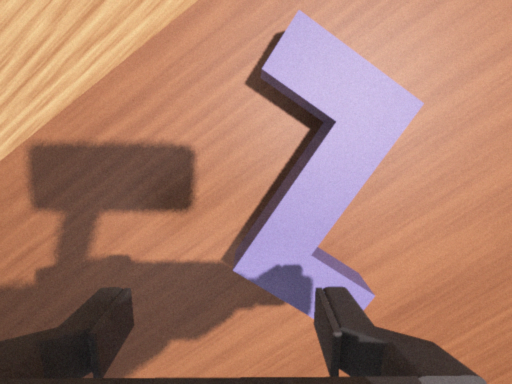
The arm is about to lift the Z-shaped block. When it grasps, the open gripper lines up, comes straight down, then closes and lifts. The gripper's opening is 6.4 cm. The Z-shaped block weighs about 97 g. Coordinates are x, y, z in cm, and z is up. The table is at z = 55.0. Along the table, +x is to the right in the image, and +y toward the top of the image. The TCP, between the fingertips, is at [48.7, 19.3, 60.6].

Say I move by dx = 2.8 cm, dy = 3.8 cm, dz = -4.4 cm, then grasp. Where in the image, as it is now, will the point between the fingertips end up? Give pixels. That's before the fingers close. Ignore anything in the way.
[290, 179]

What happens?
A finger hits the Z-shaped block on the way in.
